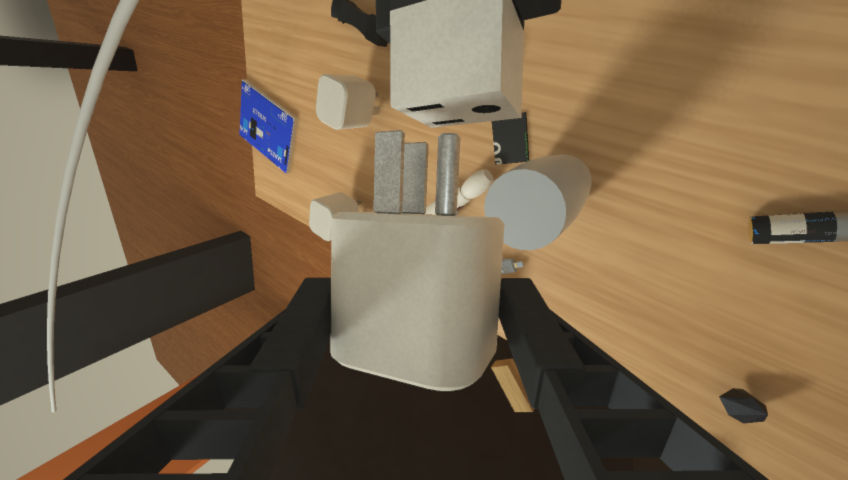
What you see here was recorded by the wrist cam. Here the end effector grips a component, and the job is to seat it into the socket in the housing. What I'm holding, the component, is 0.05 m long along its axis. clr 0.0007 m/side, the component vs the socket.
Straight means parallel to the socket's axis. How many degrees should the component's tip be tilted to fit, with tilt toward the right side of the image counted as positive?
-2°
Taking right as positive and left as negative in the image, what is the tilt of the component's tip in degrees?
2°
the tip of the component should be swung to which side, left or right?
left
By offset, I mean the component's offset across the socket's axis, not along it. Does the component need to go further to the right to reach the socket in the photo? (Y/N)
Y
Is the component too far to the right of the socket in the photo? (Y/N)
N
